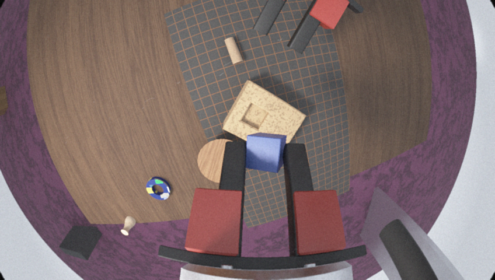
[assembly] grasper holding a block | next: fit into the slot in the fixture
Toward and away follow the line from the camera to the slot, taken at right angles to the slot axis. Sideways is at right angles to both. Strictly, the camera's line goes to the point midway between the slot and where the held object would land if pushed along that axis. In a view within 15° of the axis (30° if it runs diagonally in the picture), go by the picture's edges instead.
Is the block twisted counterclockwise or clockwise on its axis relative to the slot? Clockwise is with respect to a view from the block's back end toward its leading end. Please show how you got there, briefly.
Across its leading end, its midline runs from [270, 160] to [272, 134]
Matched to the slot, that would run from [264, 158] to [278, 136]
So it's rolled about 28° counterclockwise
So: counterclockwise

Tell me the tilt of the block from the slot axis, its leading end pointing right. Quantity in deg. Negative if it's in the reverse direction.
14

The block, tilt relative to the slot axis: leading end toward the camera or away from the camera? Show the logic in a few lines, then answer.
Leading end at [271, 147]
20 mm back along its center line: [265, 151]
If it were straight, that would be at [278, 159]
The difference has a component of 11.5 px toward the camera
At about 1.36 px/mm, that's 11.5 / 1.36 = 8.5 mm
Its back end leans asin(8.5 / 20) = 25° that way, so its leading end points away from the camera
So: away
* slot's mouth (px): [255, 116]
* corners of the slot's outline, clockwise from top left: [251, 102], [269, 113], [258, 130], [241, 120]
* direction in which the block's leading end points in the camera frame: [0.34, -0.10, 0.94]
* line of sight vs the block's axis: 14°
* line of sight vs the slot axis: 16°

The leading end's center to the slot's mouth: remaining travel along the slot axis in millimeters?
Hard to tell at this size: roughly 90 to 113 mm. A closer look would settle it.
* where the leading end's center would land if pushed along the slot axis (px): [254, 117]
